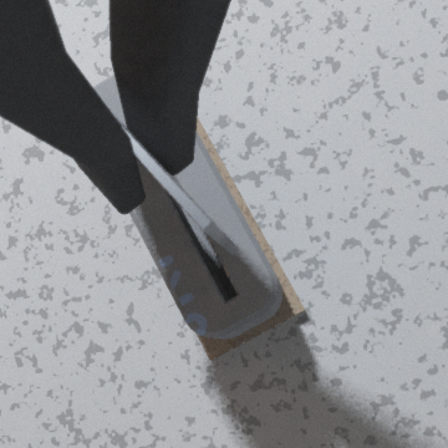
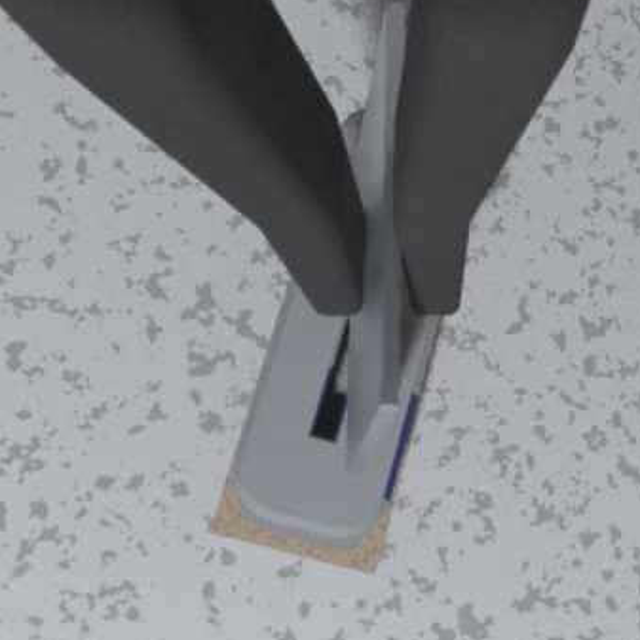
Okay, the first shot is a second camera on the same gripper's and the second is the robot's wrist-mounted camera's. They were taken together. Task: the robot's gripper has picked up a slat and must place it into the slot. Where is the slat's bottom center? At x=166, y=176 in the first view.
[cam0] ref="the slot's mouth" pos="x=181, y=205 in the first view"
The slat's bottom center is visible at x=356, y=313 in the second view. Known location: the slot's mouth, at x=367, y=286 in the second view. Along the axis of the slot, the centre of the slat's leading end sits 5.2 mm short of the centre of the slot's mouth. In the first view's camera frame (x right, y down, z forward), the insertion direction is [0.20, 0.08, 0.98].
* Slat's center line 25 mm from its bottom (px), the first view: x=136, y=146
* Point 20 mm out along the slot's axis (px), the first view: x=162, y=184
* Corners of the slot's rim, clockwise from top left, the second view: x=398, y=145, x=417, y=151, x=333, y=440, x=312, y=434
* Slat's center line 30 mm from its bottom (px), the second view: x=381, y=230
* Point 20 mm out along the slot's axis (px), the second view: x=379, y=238
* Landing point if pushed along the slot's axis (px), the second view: x=354, y=323
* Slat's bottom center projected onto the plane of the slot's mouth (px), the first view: x=170, y=181
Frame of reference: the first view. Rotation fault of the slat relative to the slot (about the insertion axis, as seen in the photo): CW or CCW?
CCW
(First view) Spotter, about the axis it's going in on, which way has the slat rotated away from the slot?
Counterclockwise
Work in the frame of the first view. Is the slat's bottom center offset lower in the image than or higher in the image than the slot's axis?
Higher
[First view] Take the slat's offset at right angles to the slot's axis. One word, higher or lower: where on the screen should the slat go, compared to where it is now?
lower
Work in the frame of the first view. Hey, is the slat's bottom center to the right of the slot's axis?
No
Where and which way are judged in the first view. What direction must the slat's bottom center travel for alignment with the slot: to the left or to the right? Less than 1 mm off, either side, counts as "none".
Right
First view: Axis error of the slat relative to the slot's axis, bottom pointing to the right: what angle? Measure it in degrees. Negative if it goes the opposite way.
0
